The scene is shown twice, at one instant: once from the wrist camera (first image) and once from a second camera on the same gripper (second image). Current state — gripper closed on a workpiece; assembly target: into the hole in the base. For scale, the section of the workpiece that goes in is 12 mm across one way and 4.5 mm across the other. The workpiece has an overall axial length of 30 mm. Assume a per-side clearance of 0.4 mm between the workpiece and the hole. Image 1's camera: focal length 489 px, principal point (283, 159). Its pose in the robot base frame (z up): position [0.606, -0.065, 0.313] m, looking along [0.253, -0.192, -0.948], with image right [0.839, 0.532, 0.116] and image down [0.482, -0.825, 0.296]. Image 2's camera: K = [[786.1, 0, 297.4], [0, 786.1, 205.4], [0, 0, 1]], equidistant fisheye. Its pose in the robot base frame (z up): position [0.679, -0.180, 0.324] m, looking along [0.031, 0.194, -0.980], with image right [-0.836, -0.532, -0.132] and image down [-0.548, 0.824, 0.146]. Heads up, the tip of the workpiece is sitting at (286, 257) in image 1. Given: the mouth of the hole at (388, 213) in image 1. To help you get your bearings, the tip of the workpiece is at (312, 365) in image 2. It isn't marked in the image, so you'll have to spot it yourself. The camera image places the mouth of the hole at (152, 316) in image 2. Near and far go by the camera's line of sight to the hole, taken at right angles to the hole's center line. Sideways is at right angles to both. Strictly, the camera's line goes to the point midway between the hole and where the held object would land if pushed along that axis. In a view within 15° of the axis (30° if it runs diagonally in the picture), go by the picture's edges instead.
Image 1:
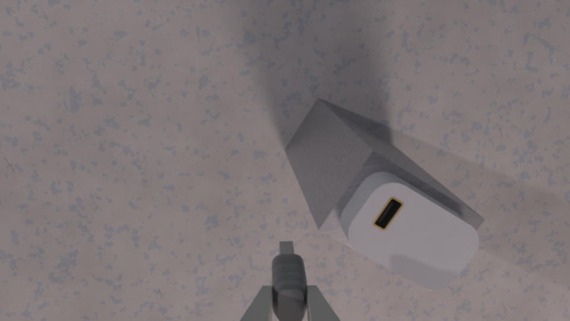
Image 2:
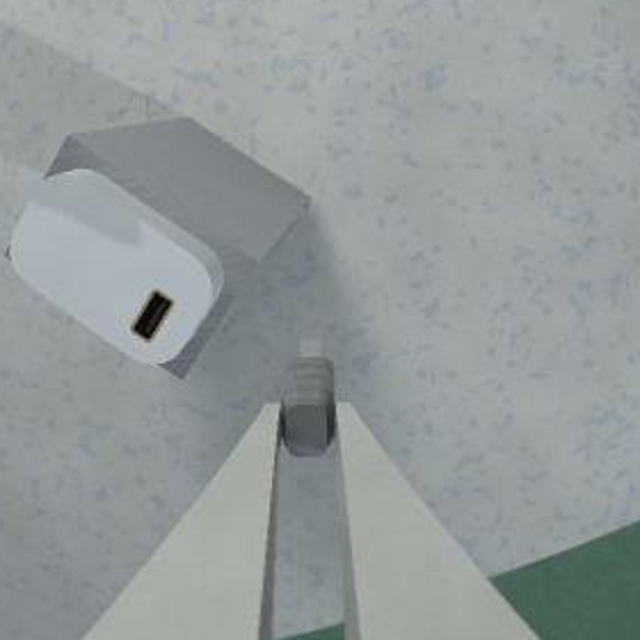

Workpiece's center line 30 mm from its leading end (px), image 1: (290, 306)
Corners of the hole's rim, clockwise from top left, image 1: (392, 198), (402, 204), (384, 229), (374, 223)
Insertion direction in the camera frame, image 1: [-0.12, -0.30, 0.95]
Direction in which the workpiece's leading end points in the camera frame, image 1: [-0.04, -0.25, 0.97]
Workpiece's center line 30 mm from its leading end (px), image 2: (306, 431)
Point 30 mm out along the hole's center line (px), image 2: (111, 353)
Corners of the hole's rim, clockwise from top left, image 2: (155, 291), (172, 302), (148, 340), (132, 329)
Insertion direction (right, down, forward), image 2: [0.13, -0.15, 0.98]
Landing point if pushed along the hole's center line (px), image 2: (326, 323)
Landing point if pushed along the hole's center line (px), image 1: (276, 219)

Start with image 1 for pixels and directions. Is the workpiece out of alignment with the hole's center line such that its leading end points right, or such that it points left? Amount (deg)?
Right, 3 degrees

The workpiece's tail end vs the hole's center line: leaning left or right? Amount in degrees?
Left, 3 degrees

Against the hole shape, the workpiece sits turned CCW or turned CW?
CCW

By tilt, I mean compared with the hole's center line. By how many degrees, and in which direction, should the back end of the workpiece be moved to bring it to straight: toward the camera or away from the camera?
4°, away from the camera

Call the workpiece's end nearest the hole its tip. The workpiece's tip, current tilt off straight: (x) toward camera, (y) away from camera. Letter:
y
